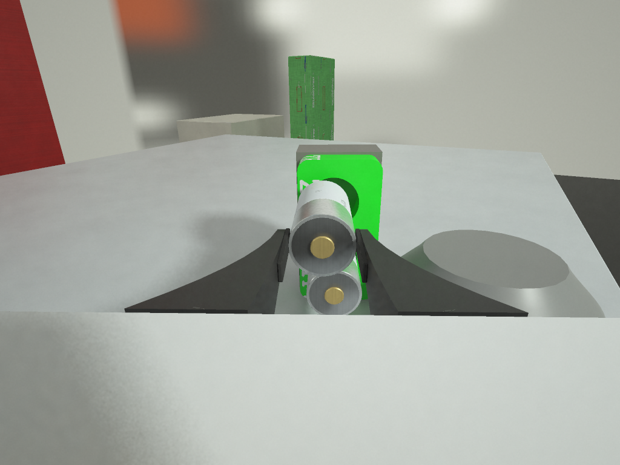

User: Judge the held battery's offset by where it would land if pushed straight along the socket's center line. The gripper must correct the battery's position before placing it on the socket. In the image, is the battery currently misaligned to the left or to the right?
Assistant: To the left
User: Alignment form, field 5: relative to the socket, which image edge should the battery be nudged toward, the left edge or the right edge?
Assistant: Right edge
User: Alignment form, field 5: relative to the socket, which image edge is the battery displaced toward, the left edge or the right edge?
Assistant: Left edge
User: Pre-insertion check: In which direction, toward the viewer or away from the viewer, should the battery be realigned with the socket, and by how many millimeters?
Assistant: Away from the viewer, 1 mm
